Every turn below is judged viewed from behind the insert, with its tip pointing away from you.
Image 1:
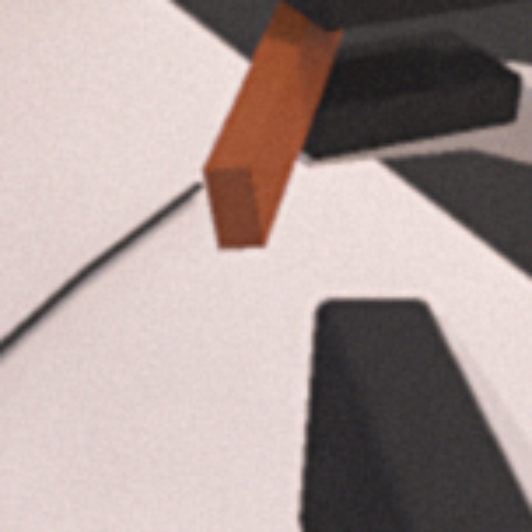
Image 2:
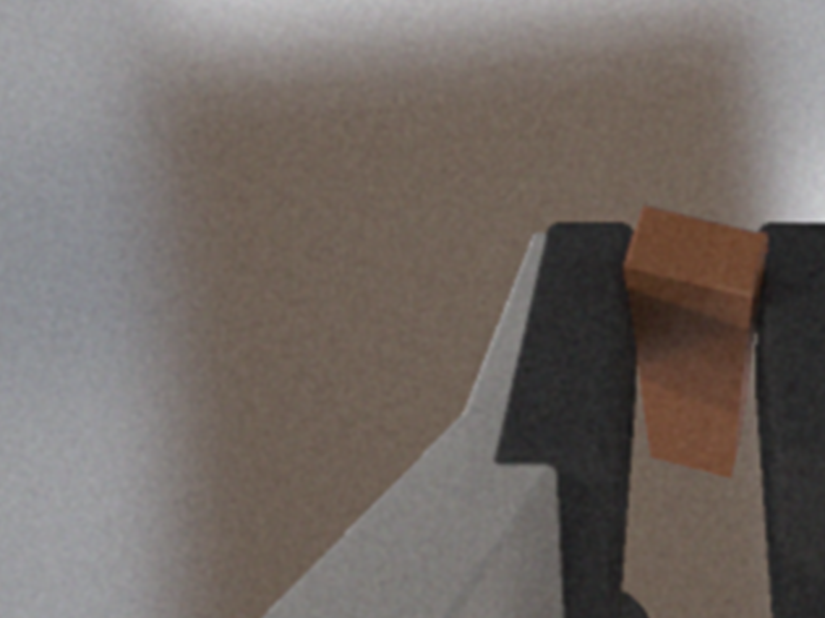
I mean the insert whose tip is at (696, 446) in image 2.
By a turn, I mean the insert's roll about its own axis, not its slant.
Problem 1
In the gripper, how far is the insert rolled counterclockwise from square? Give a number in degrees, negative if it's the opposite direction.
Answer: -15
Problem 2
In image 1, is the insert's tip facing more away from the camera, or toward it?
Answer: Toward
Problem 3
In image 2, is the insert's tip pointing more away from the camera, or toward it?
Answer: Away
